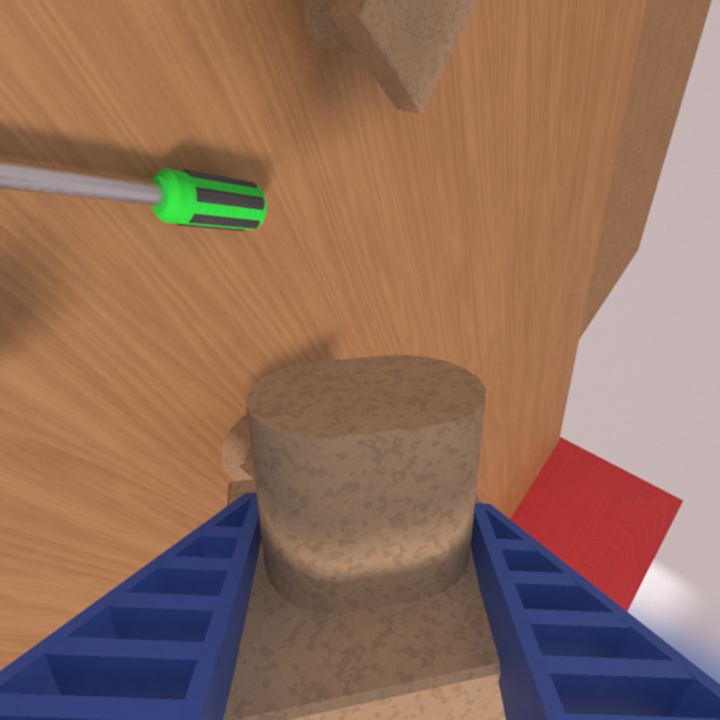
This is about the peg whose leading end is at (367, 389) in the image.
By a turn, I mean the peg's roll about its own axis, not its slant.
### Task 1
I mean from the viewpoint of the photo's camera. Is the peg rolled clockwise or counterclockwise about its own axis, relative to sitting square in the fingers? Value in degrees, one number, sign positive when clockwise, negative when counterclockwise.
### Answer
-11
